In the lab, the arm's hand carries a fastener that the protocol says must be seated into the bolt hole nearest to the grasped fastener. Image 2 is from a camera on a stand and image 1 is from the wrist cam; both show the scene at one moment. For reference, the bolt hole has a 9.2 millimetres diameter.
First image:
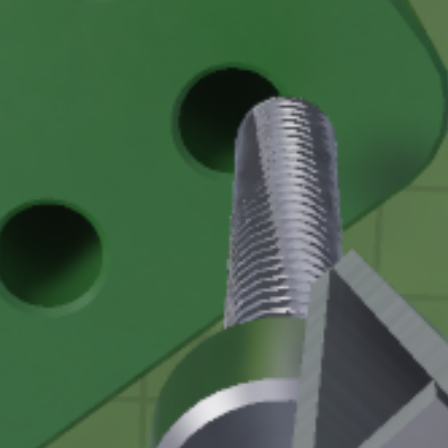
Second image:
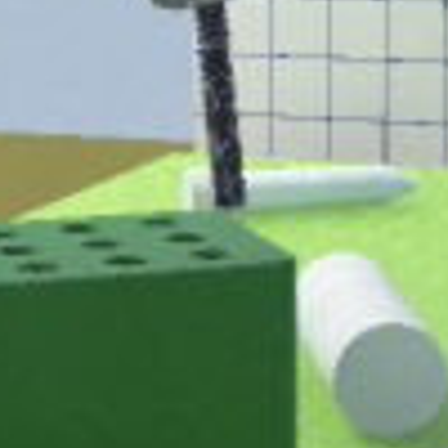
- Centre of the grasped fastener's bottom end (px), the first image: (286, 140)
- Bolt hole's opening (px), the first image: (233, 123)
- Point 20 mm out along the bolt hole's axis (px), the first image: (245, 200)
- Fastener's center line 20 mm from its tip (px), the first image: (285, 247)
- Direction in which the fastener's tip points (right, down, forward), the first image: [0.01, -0.25, 0.97]
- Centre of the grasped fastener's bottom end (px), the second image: (230, 206)
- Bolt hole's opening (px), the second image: (212, 254)
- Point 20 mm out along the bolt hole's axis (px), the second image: (211, 163)
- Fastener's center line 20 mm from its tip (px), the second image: (221, 116)
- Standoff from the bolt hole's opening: 10.5 mm
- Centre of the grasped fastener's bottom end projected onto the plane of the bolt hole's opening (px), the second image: (231, 253)
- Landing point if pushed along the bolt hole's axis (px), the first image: (277, 103)
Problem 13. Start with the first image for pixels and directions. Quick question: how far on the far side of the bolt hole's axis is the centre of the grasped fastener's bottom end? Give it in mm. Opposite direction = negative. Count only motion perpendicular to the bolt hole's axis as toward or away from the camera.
-0.9
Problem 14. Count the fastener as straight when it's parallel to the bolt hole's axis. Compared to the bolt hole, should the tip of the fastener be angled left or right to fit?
Left.
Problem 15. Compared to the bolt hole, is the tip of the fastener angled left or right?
Right.
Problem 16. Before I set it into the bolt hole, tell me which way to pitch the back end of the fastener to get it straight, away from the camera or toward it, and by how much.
Toward the camera by 4°
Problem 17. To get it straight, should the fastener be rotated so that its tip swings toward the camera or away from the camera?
Away from the camera
